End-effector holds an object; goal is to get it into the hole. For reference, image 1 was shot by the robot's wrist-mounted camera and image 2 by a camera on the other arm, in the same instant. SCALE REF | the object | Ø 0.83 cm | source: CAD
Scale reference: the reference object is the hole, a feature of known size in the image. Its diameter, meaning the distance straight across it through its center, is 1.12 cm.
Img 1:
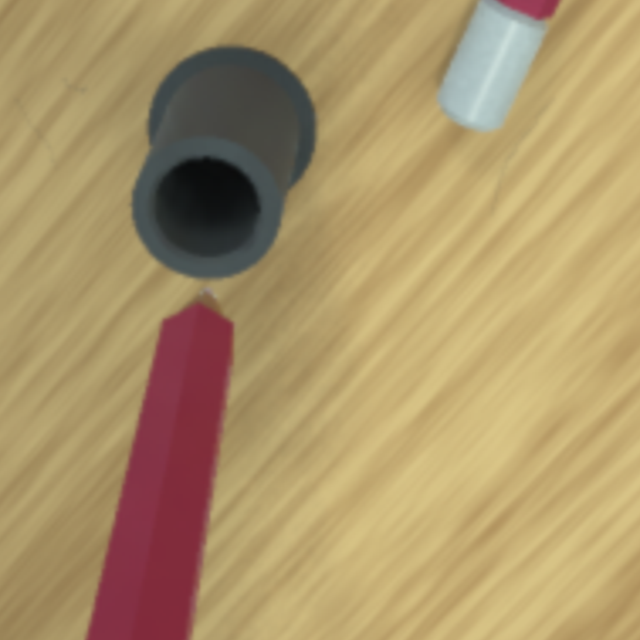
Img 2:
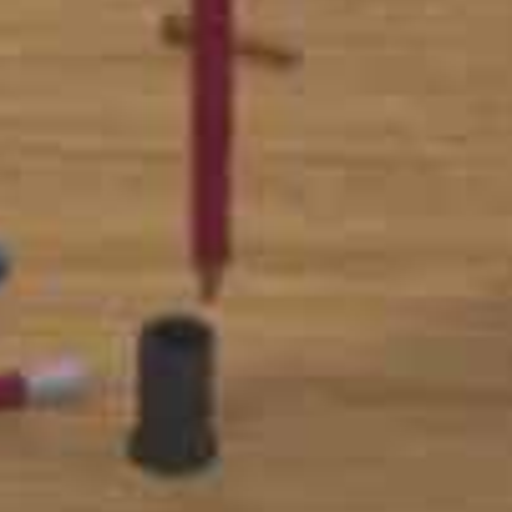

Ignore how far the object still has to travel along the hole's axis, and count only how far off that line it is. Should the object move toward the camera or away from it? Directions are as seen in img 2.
toward

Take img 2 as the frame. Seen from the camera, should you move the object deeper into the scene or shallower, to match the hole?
Shallower

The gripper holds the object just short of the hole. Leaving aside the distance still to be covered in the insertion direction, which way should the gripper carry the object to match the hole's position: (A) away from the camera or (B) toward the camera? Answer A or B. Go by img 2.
B

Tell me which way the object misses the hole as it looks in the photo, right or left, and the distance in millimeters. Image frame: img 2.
Right, 6.4 millimeters

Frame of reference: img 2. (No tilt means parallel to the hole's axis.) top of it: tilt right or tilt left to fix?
right
